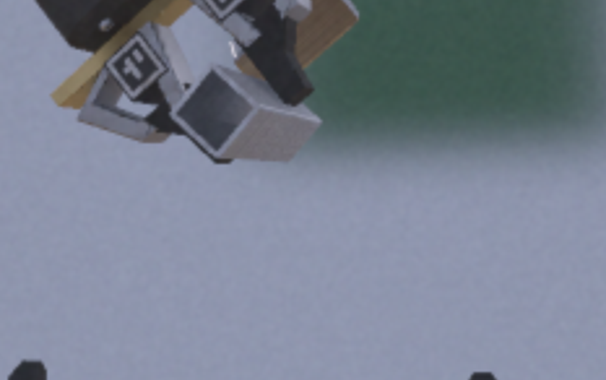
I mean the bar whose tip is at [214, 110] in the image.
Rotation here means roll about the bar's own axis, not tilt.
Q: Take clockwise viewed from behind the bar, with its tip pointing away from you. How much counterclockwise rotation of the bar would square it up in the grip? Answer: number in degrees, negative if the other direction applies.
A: 10
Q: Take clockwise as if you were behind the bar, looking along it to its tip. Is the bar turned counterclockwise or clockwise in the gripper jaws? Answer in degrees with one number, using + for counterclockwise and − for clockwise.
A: -10
